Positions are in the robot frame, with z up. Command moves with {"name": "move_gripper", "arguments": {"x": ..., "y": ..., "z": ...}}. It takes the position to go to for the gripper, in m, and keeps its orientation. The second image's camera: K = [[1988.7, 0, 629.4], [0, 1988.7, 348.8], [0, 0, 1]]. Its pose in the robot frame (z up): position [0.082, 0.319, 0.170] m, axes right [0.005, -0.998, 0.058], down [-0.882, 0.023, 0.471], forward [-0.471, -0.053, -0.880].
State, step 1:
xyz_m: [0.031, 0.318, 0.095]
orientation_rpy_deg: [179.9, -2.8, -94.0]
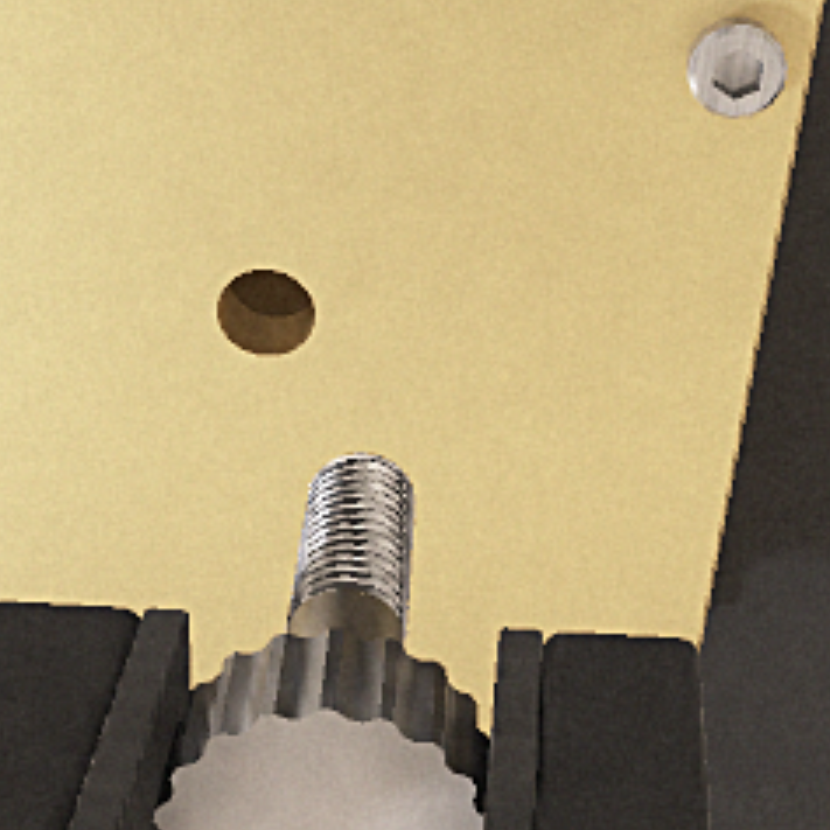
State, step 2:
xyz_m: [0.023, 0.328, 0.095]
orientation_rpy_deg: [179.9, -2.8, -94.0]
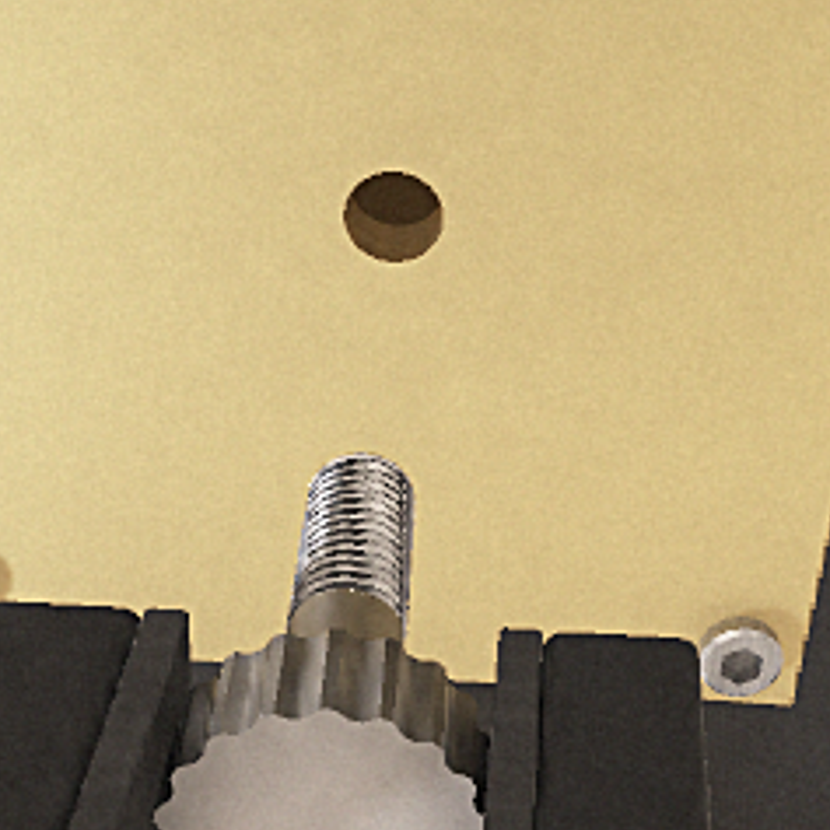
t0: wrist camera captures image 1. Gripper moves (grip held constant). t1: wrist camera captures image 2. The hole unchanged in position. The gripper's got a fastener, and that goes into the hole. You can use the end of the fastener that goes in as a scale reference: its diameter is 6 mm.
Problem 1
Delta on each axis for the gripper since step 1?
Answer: [-0.008, 0.010, 0.000]
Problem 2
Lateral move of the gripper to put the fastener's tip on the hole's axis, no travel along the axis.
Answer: {"name": "move_gripper", "arguments": {"x": 0.023, "y": 0.328, "z": 0.095}}
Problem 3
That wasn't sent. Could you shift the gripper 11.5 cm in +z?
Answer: {"name": "move_gripper", "arguments": {"x": 0.023, "y": 0.328, "z": 0.210}}
